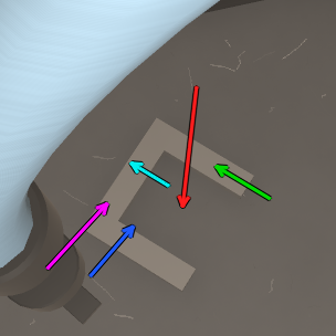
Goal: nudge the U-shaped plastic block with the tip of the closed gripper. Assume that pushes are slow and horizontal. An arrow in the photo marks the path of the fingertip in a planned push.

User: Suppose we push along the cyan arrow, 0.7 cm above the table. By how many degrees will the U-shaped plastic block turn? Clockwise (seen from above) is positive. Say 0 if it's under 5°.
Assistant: -8
